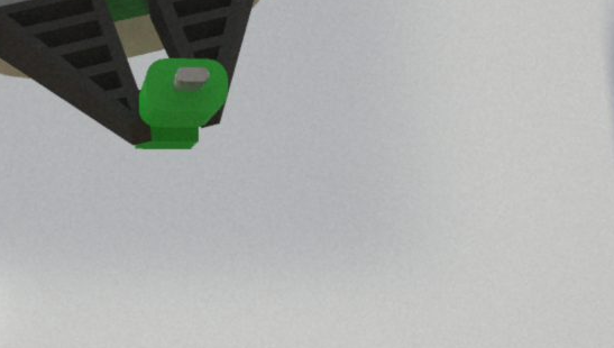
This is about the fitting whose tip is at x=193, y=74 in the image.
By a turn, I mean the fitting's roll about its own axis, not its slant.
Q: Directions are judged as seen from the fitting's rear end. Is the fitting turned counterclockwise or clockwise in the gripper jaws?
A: counterclockwise
